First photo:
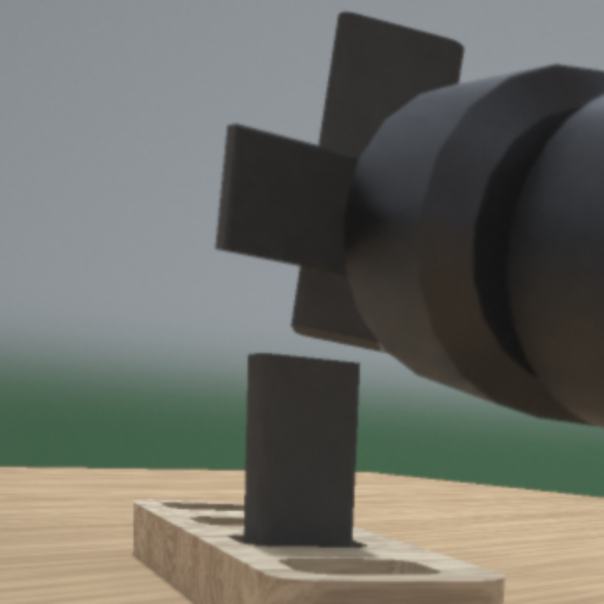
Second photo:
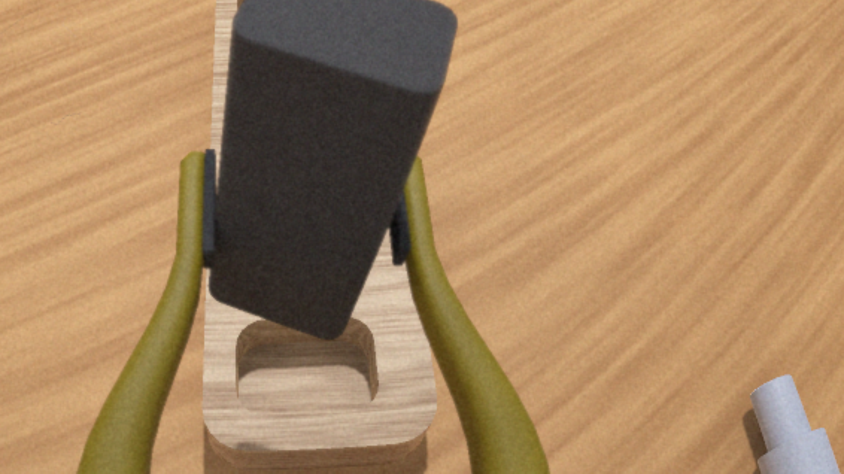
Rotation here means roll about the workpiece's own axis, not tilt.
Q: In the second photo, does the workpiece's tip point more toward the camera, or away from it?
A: away

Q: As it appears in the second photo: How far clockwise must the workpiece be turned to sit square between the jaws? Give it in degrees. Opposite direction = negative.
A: -21.1
